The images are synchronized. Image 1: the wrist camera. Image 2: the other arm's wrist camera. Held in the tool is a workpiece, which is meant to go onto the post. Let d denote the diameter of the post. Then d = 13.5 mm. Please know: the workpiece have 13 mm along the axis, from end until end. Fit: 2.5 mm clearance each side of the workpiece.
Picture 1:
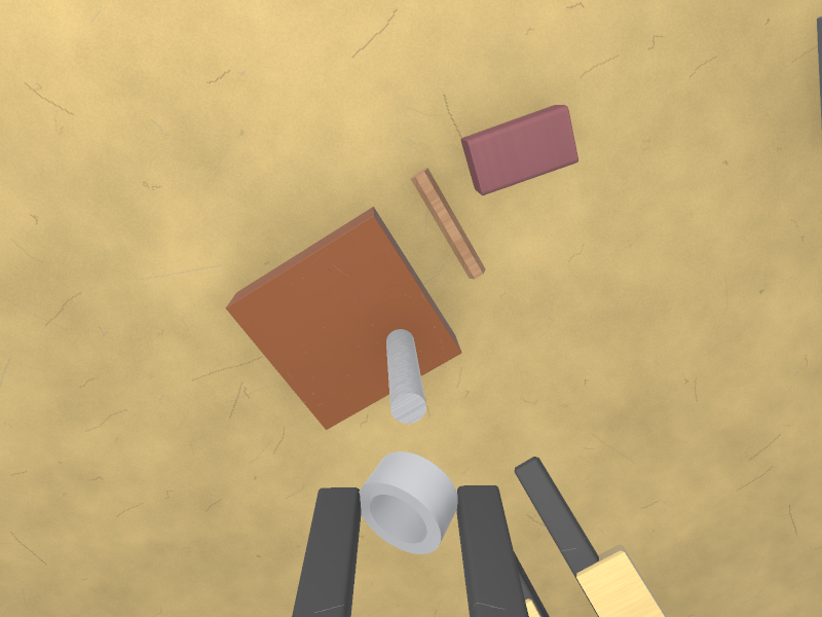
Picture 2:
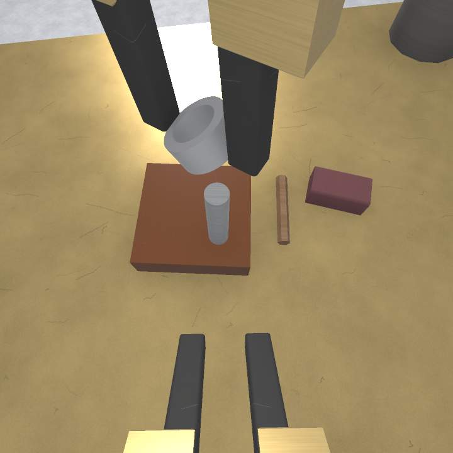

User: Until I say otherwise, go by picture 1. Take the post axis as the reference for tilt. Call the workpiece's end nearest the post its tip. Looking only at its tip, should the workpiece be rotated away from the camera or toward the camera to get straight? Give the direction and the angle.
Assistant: Away from the camera, 6°

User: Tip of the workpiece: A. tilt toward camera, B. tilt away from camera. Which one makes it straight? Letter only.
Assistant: B

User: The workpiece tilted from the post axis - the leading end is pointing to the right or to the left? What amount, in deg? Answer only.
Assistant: 32° right

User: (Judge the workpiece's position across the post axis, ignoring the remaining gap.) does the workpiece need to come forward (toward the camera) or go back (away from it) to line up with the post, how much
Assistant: forward, 2 mm

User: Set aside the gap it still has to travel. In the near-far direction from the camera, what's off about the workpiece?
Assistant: It's too far from the camera.

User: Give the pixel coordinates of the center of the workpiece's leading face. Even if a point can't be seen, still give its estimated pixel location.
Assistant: [417, 485]

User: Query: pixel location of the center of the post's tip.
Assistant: [408, 408]

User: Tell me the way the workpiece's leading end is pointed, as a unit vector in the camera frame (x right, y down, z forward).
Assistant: [0.45, -0.46, 0.77]

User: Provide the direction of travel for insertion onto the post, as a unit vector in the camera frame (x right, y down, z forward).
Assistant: [-0.07, -0.37, 0.93]

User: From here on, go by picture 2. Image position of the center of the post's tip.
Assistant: [216, 193]

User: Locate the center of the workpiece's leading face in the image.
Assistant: [211, 147]

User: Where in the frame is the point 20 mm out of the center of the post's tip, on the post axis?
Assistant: [215, 171]

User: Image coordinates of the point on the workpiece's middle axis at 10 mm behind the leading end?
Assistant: [197, 129]

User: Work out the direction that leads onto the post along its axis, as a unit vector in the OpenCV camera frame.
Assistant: [-0.01, 0.40, 0.91]

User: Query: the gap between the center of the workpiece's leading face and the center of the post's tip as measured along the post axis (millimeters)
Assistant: 40

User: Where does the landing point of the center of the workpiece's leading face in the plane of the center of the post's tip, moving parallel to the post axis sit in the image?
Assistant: [214, 196]

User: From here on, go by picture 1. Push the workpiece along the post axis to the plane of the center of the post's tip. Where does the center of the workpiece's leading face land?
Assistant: [408, 413]
